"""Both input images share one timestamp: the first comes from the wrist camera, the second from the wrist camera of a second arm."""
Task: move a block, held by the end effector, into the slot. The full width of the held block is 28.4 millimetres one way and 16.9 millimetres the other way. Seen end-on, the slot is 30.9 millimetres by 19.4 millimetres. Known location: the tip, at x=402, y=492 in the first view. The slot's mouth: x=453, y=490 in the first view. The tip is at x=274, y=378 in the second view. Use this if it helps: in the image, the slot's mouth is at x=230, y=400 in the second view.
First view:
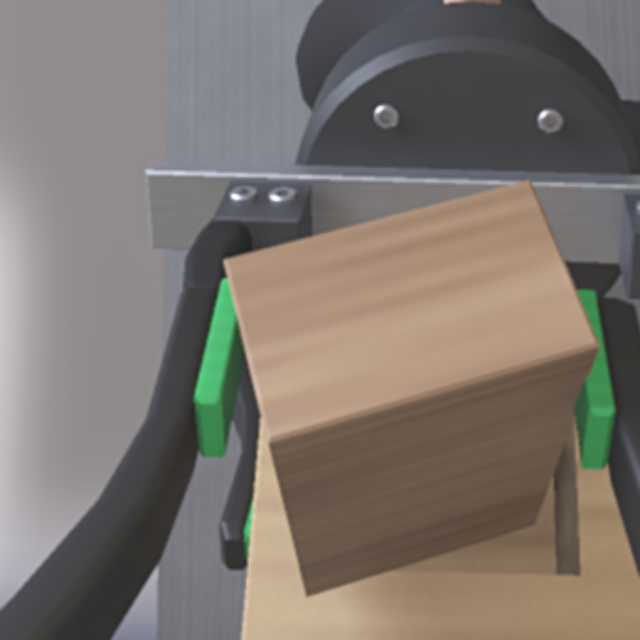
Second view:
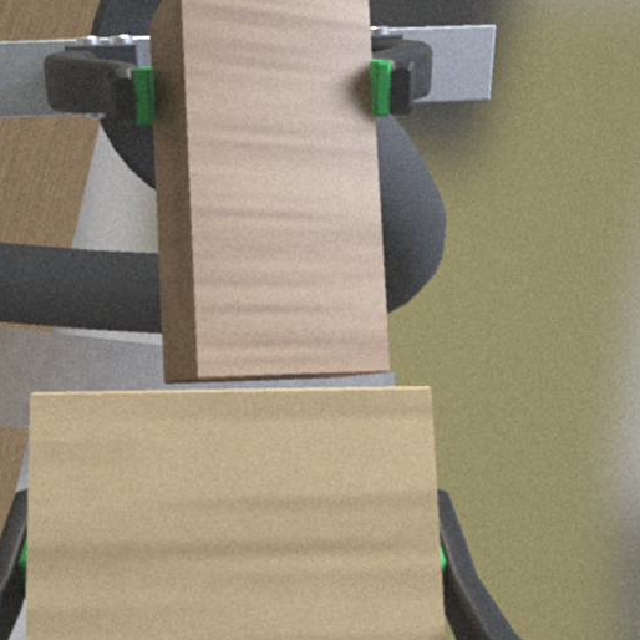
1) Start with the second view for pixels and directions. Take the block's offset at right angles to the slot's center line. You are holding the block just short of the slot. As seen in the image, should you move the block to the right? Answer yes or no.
No
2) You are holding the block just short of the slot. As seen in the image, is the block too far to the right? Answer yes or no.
Yes
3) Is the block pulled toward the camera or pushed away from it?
pushed
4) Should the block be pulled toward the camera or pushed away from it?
pulled
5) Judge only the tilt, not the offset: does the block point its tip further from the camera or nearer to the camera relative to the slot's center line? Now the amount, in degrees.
further, 5°
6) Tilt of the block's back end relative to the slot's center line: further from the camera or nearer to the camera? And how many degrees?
nearer, 5°
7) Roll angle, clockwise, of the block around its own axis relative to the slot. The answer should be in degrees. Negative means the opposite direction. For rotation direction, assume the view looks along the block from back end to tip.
-19
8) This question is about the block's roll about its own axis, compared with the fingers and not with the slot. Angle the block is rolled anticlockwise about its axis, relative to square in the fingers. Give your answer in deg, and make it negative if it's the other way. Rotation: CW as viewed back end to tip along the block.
19
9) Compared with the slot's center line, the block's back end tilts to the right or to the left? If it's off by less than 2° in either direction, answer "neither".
neither
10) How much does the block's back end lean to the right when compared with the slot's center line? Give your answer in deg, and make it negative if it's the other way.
-1
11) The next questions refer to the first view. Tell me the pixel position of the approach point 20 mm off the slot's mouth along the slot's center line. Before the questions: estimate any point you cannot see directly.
x=456, y=453
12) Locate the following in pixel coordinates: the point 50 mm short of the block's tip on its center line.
x=407, y=326
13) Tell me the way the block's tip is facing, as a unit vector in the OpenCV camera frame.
[-0.02, 0.56, 0.82]
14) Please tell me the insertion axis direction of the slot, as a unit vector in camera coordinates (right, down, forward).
[0.01, 0.49, 0.87]
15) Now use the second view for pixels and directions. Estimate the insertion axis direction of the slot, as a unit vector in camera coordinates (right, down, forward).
[0.02, 0.99, -0.15]
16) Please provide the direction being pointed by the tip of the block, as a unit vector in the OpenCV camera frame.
[0.05, 1.00, -0.06]
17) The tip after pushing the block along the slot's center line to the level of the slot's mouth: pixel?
x=274, y=400
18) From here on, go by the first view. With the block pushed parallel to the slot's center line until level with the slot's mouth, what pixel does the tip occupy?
x=402, y=497
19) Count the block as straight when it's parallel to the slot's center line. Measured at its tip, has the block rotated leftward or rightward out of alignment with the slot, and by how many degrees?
Leftward, 2°
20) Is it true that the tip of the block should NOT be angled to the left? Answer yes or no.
yes
